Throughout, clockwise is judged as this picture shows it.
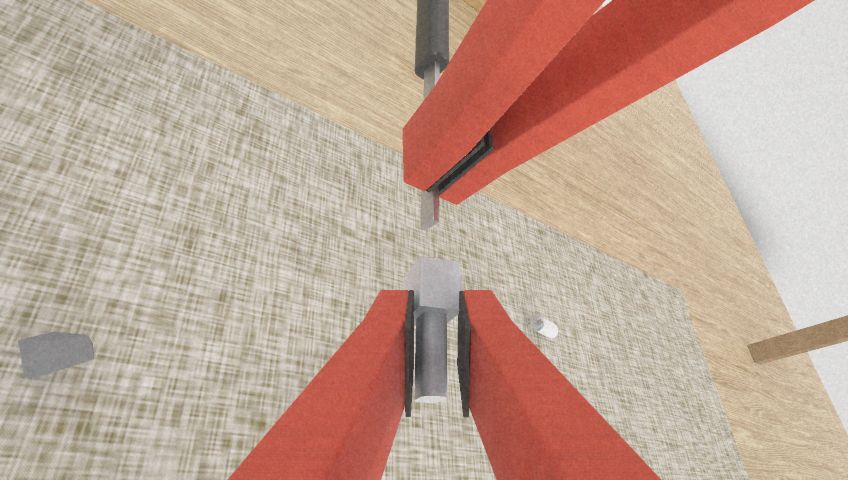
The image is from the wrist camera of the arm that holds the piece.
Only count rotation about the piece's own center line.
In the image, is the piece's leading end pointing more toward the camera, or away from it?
Away
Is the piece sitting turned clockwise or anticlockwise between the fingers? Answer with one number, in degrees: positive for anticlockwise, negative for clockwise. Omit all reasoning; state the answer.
-19.0
